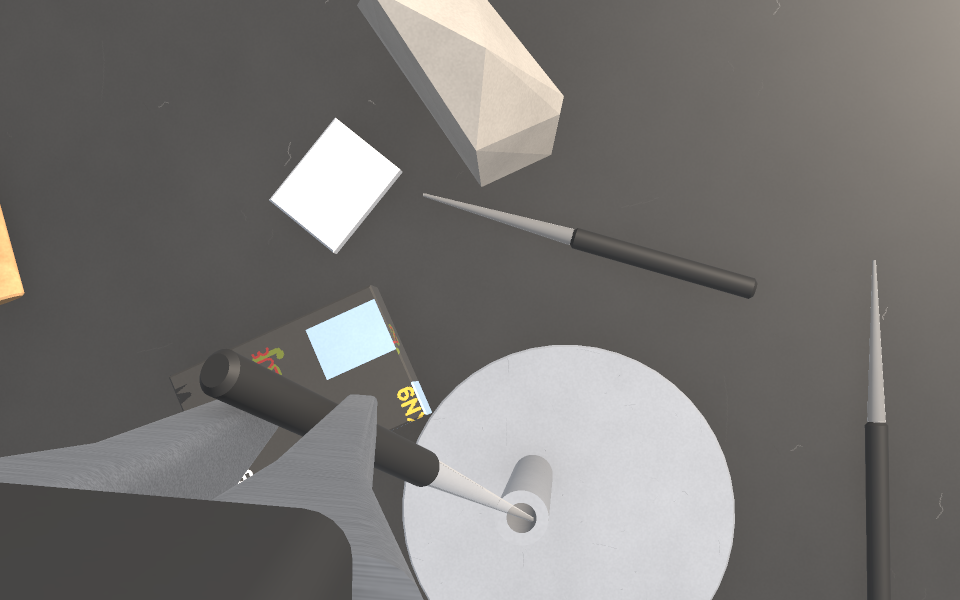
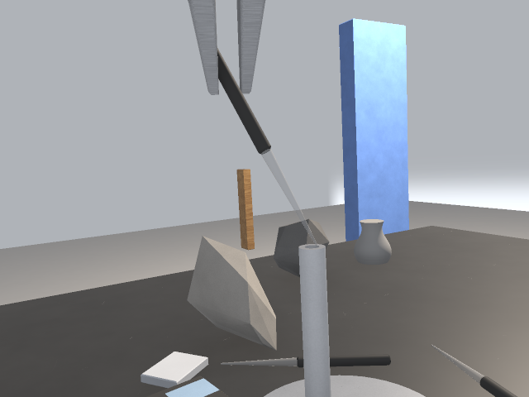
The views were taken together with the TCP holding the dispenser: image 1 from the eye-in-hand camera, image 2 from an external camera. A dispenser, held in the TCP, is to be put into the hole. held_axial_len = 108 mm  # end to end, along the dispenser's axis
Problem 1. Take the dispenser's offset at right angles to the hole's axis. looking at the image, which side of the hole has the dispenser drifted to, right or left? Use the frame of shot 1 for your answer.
right
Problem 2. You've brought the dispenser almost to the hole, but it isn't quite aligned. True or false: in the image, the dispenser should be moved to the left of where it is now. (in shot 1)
True
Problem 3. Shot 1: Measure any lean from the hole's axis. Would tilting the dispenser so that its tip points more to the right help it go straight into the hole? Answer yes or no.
no
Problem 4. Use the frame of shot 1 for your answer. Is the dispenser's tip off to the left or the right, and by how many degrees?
The right, 21°
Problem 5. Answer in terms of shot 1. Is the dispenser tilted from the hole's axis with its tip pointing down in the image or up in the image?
Down
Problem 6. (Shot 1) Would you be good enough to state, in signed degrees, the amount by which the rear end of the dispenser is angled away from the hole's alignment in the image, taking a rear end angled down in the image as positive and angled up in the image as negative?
-18°
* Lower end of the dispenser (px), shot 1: x=531, y=519
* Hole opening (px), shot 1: x=521, y=517
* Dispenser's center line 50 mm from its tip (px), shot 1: x=423, y=468
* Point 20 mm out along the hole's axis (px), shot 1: x=517, y=533
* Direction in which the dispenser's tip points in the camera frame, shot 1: [0.43, 0.36, 0.83]
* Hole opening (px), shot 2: x=312, y=246
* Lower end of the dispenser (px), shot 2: x=316, y=245
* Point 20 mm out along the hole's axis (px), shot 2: x=310, y=202
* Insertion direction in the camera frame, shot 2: [0.05, 0.99, 0.11]
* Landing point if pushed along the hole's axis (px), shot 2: x=316, y=246
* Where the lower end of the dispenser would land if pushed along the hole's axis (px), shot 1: x=531, y=519
